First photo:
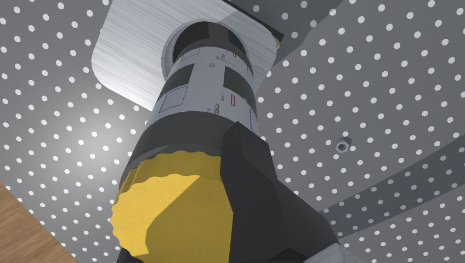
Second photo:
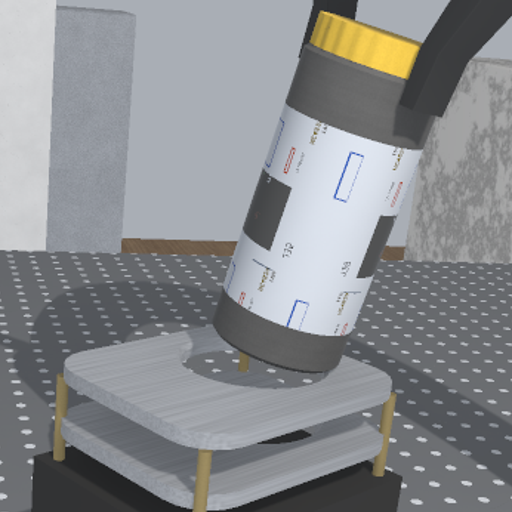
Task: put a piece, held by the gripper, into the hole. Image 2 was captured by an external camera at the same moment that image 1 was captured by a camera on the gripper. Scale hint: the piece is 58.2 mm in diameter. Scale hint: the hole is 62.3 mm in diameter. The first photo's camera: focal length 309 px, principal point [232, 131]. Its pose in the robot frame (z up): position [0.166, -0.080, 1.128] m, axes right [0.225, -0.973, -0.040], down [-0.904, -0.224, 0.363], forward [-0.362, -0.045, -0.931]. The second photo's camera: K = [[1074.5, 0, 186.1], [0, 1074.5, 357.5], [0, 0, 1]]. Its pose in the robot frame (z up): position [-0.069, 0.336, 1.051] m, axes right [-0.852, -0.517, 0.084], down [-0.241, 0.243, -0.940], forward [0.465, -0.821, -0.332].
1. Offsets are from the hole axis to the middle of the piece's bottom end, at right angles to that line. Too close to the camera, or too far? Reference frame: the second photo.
Too far.
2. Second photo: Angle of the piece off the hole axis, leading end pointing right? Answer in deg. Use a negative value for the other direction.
-13
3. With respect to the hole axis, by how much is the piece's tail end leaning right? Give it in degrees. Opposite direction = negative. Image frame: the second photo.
+13
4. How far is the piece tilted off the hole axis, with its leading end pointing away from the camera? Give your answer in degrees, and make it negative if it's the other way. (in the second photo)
+1
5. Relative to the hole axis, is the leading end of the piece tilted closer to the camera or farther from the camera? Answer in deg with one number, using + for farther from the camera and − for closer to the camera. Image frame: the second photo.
+1
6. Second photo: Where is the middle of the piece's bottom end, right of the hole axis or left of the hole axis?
right
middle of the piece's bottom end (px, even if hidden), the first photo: [213, 77]
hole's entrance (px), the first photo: [205, 66]
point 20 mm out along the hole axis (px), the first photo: [201, 70]
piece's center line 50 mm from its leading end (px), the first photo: [207, 112]
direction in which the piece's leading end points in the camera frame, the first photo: [0.02, -0.56, 0.83]
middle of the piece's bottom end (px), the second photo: [274, 343]
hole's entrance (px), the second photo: [252, 360]
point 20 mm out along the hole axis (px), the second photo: [257, 316]
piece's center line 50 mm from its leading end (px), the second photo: [313, 236]
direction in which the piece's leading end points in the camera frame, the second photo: [-0.29, 0.88, 0.36]
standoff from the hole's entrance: 7.2 mm
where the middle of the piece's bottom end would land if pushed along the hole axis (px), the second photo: [272, 359]
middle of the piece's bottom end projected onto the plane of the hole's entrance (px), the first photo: [214, 75]
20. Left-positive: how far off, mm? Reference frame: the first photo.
-6.3 mm
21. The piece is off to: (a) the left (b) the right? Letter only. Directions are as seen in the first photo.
b
